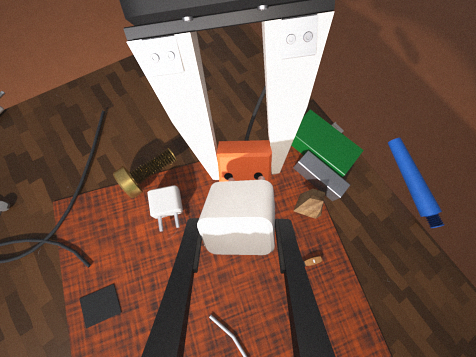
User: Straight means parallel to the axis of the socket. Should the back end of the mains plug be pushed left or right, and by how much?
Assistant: Right, 7.0°

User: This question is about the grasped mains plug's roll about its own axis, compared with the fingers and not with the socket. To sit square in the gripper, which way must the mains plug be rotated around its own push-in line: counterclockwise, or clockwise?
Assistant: It must be rotated clockwise, by 9.2 degrees.

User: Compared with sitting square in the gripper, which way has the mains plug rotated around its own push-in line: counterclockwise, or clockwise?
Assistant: It has rotated counterclockwise, by 9.2 degrees.

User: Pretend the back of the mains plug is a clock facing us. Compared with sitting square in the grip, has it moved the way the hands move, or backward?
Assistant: It has moved backward, 9.2°.

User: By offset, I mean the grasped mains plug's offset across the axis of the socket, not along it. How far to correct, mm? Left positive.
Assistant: 2 mm

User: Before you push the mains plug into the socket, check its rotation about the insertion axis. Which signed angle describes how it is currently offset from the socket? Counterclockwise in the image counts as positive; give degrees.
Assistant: +7.3°

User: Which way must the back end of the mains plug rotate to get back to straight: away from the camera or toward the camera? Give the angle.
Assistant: Toward the camera, 1.7°
